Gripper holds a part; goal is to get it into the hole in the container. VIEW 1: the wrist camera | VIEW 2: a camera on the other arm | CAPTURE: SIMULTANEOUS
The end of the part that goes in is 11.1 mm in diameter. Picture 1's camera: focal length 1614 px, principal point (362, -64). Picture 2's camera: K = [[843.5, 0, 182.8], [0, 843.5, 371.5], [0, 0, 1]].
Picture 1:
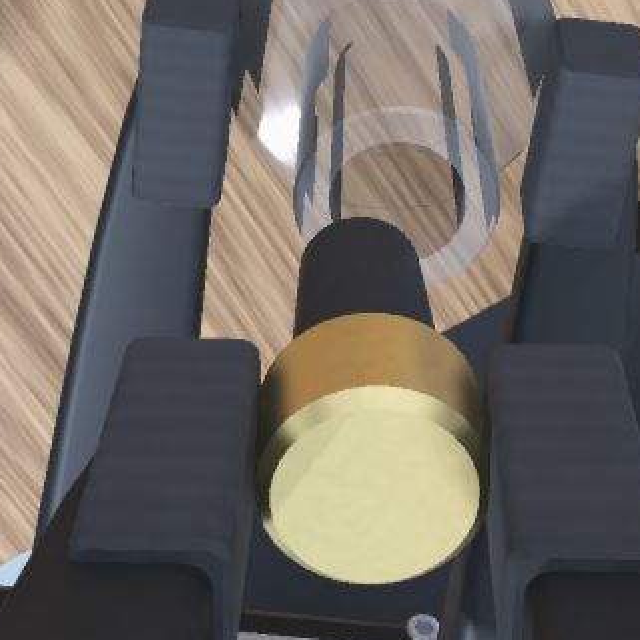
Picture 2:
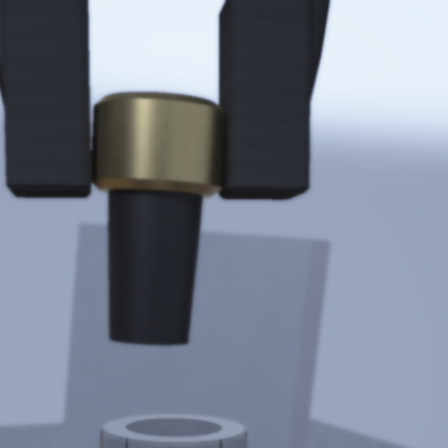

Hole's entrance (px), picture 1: (397, 203)
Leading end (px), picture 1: (359, 270)
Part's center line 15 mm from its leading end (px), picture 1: (366, 379)
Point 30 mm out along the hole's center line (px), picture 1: (406, 410)
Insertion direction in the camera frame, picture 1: [0.00, -0.32, 0.95]
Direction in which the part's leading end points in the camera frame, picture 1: [-0.04, -0.33, 0.94]
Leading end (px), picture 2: (148, 341)
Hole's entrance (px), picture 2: (174, 427)
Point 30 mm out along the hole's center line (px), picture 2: (177, 178)
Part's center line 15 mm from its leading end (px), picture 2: (154, 214)
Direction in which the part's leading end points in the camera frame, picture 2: [-0.05, 0.99, 0.14]
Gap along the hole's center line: 11 mm
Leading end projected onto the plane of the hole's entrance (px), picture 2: (147, 427)
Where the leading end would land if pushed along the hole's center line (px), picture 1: (359, 206)

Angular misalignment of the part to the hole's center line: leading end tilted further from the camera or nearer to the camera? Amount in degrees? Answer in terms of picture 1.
0.6° nearer

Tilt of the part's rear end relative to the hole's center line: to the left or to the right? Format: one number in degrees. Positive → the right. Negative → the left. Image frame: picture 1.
2.2

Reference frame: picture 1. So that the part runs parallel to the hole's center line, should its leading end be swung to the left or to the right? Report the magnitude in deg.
2.2° right

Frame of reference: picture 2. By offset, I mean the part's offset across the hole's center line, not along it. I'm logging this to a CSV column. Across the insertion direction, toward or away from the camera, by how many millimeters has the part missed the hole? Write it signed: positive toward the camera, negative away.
1

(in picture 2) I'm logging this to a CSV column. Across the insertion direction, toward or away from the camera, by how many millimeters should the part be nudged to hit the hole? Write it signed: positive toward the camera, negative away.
-1
